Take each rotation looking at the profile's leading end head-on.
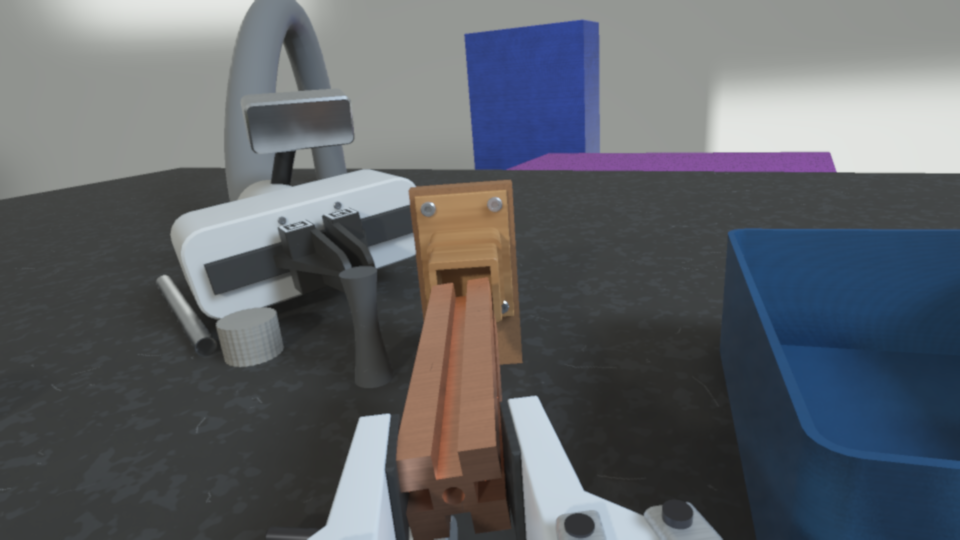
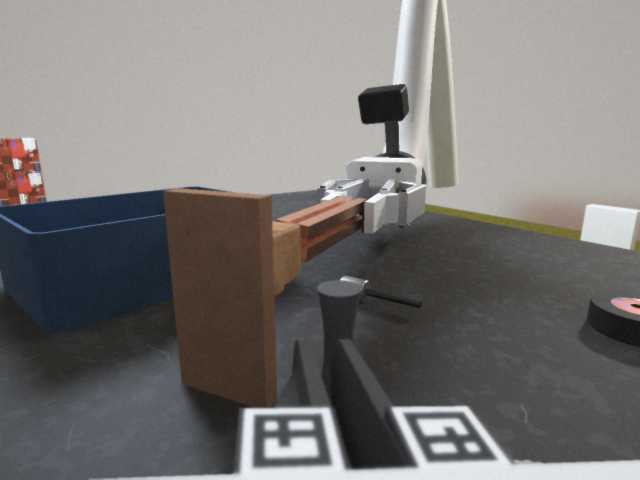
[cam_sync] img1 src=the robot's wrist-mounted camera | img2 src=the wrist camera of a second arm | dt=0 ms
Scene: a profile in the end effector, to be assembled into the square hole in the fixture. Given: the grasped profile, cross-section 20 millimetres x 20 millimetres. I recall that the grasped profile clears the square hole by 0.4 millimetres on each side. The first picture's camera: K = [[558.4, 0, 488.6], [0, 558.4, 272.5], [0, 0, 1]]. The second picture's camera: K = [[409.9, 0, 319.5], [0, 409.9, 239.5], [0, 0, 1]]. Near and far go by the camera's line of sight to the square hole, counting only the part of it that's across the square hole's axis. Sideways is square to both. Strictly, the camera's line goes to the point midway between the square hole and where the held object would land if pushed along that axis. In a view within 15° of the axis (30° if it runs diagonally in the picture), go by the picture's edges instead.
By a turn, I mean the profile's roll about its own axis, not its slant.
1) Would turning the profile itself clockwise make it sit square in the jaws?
no
